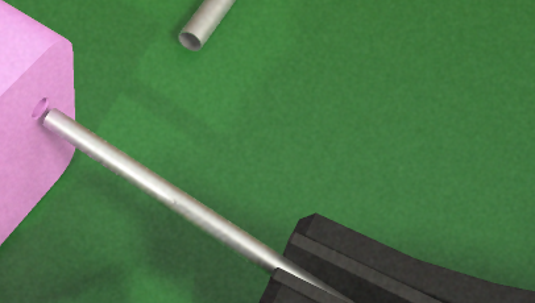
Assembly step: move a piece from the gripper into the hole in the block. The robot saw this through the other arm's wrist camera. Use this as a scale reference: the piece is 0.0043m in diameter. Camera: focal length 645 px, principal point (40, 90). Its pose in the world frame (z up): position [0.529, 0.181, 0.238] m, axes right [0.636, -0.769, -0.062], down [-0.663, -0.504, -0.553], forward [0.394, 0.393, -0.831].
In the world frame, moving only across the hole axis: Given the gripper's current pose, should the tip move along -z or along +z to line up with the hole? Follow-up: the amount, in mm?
+z, 1 mm
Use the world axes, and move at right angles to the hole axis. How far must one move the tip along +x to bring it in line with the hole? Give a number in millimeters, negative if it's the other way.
0
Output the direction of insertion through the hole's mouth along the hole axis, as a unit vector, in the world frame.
[0.00, 1.00, 0.00]
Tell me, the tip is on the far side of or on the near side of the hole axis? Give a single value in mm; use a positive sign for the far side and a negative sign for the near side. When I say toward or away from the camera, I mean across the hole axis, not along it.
+1
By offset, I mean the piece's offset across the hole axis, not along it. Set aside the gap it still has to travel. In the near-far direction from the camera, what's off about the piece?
It's too far from the camera.
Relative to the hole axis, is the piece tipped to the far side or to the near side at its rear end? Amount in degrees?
Far side, 5°
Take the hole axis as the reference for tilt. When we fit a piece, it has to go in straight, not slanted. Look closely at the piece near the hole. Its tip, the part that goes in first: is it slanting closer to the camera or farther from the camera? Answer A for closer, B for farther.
A
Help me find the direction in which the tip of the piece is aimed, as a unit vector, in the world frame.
[-0.04, 1.00, 0.08]
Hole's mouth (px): (40, 108)
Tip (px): (47, 115)
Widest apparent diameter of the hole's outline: 23 px
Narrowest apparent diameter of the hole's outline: 9 px
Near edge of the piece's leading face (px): (45, 114)
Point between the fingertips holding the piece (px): (276, 268)
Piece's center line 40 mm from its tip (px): (225, 232)
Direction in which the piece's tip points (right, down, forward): [-0.80, -0.52, 0.31]
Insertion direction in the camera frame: [-0.77, -0.50, 0.39]
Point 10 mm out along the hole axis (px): (80, 135)
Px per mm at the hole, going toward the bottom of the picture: 5.0
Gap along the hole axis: 2 mm
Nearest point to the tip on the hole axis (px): (46, 113)
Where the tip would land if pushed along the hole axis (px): (41, 111)
